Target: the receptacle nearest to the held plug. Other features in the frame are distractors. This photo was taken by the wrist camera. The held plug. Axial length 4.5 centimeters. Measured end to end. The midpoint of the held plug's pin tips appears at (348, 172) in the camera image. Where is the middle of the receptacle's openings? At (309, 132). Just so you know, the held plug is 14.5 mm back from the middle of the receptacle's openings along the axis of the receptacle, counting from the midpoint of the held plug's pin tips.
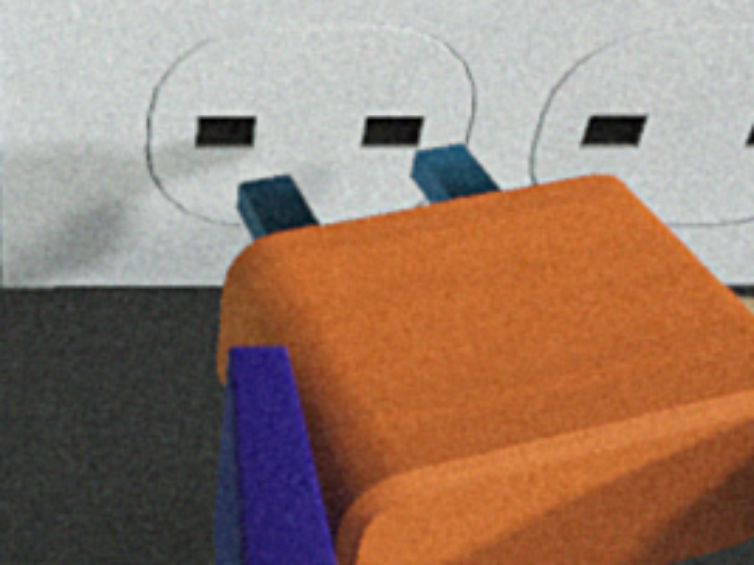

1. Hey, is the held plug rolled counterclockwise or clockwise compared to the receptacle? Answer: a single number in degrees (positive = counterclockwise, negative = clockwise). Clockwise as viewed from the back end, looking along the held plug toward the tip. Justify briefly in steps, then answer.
Across its tip, its midline runs from (235, 192) to (457, 152)
Matched to the receptacle, that would run from (235, 190) to (457, 154)
So it's rolled about 1° counterclockwise
Answer: 1

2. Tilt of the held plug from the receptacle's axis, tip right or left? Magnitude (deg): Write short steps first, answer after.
Tip at (348, 172)
30 mm back along its center line: (489, 379)
If it were straight, that would be at (421, 388)
The difference has a component of 68.8 px right
At about 10.8 px/mm, that's 68.8 / 10.8 = 6.4 mm
Its back end leans asin(6.4 / 30) = 12° that way, so its tip points left
Answer: 12 degrees left

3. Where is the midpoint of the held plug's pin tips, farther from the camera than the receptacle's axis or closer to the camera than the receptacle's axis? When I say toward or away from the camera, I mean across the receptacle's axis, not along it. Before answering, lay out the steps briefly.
Tip at (348, 172), receptacle at (309, 132)
Gap along the axis ≈ 14.5 mm
Pushed straight in, it lands at (323, 95)
Its miss has a component of 31.8 px closer to the camera
Scale that way ≈ 5.94 px/mm
Offset = 31.8 / 5.94 = 5.4 mm
Answer: Closer

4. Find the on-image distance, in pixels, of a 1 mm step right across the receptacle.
7.7

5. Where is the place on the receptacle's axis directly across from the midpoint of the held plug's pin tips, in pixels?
(332, 210)

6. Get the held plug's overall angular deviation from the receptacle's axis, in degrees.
13
